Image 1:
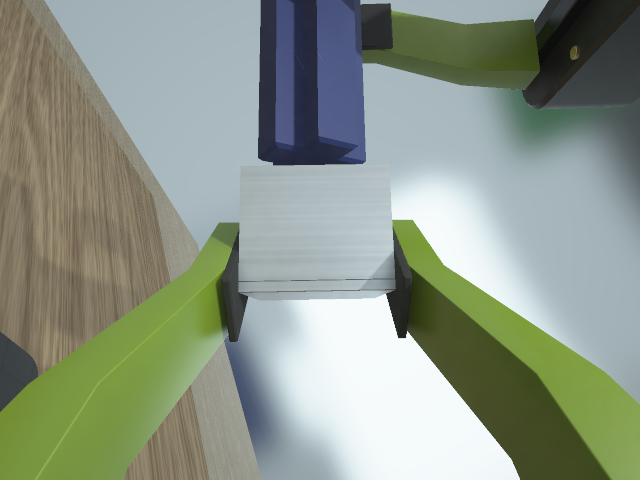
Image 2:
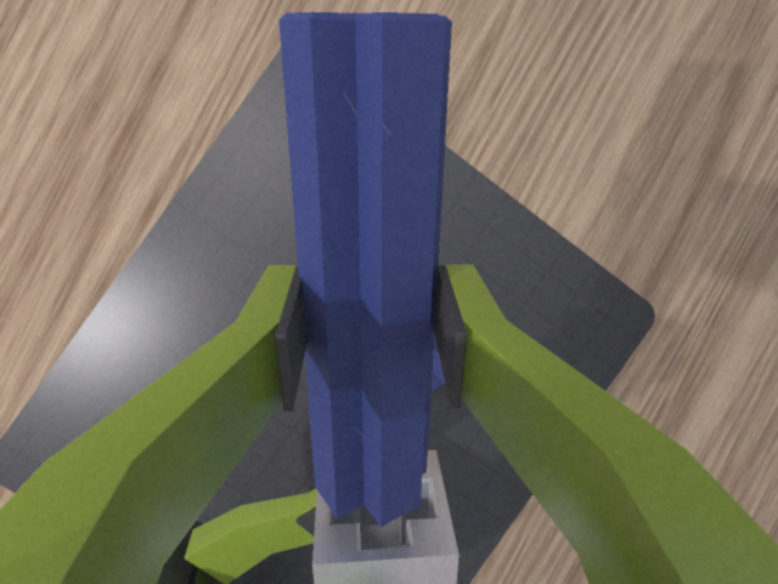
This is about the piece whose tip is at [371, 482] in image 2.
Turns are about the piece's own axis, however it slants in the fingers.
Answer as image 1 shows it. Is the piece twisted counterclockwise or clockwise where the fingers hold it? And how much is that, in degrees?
clockwise, 31.5°
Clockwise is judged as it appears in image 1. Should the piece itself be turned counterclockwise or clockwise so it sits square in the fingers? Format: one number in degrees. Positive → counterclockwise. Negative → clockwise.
31.5
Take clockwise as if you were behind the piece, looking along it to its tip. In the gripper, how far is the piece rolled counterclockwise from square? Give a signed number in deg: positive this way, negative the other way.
31.5
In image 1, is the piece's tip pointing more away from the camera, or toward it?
toward
